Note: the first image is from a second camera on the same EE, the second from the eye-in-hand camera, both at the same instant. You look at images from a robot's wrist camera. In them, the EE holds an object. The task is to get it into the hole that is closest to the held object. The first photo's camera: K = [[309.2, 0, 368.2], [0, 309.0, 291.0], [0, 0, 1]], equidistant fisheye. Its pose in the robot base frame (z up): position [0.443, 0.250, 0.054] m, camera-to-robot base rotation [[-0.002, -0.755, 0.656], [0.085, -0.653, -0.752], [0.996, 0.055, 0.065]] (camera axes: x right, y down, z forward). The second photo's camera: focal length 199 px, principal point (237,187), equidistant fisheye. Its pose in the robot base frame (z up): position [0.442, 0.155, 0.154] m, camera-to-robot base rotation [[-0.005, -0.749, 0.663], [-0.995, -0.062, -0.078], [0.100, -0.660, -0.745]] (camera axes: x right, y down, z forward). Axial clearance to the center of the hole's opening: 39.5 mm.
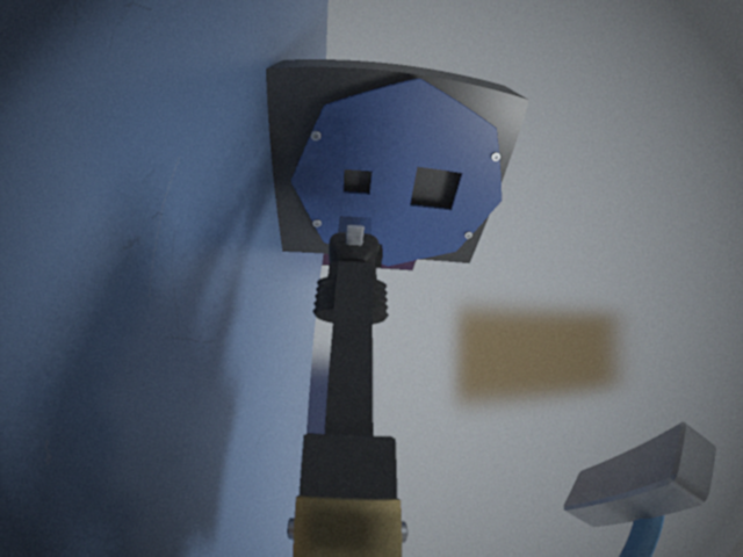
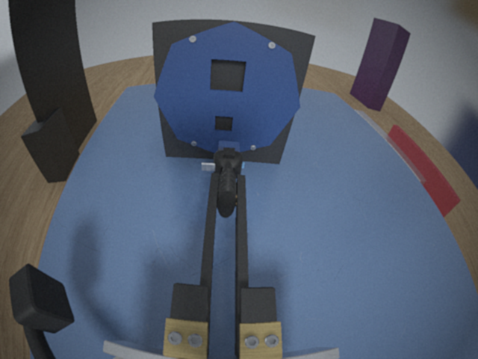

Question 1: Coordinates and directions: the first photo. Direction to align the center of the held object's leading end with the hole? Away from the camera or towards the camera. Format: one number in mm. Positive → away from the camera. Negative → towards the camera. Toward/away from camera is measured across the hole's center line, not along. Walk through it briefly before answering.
The first photo: tip at (354,228), hole at (357,182)
The second photo: tip at (228,148), hole at (223,124)
Let g be the gap along the axis, d the offset away from the first photo's camera, and s the offset to the right in the first photo
s ≈ 0.0 mm
In the first photo it looks 24.2 mm out along the axis: 0.48 g + 0.88 d = 24.2
In the second photo it looks 5.8 mm across the axis (right is positive): 1.0 d - 0.04 s = 5.8
Solving: g = 39.8 mm, d = 5.8 mm
Final answer: -5.8
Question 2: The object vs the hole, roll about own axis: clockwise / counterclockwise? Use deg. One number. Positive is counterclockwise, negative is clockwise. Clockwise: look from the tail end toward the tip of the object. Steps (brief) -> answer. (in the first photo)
Across its tip, its midline runs from (340,227) to (369,229)
Matched to the hole, that would run from (340,227) to (369,229)
So it's rolled about 0°
Final answer: 0
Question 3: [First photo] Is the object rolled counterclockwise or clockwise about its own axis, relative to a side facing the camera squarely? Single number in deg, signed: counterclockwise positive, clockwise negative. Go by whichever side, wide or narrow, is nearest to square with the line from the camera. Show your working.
Across its tip, its midline runs from (340,227) to (369,229)
Square to the camera, that would run from (340,228) to (369,229)
So it's rolled about 1° clockwise
Final answer: -1
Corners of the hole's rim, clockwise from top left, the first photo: (344,169), (372,171), (370,194), (342,193)
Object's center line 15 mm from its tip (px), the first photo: (353,247)
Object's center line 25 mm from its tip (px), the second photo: (227,170)
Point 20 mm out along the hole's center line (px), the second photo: (222,135)
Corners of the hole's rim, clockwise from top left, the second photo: (215,115), (233,117), (231,131), (214,130)
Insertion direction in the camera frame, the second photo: [-0.01, -0.75, 0.66]
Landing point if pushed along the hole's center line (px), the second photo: (229,124)
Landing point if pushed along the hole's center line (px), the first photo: (356,190)
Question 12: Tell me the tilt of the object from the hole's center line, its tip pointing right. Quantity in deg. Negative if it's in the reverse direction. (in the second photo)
0
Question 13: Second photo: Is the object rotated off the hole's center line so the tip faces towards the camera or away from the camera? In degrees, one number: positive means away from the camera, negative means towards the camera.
0
